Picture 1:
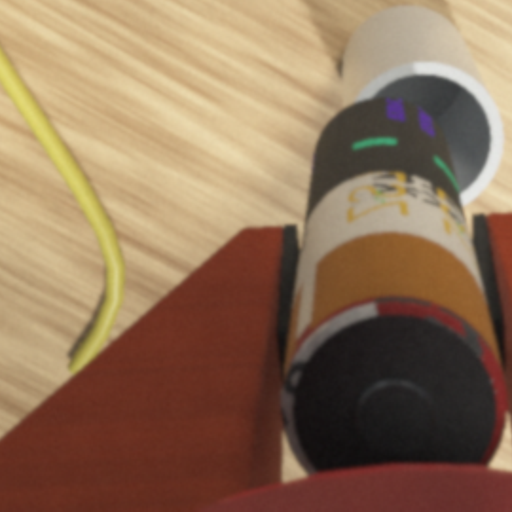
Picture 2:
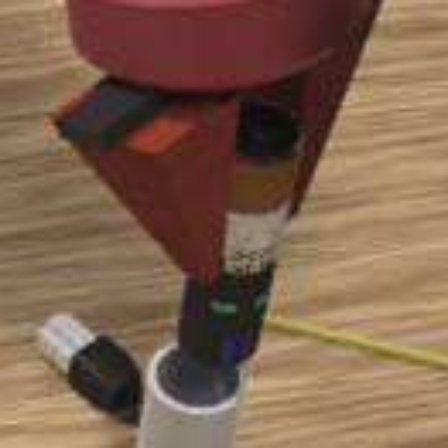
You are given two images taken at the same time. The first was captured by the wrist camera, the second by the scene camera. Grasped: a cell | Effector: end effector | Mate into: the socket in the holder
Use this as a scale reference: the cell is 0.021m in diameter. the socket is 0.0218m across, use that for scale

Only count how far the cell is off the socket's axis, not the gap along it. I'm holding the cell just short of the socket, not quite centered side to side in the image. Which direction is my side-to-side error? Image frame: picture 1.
Leftward.
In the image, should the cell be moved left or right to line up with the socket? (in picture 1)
Right
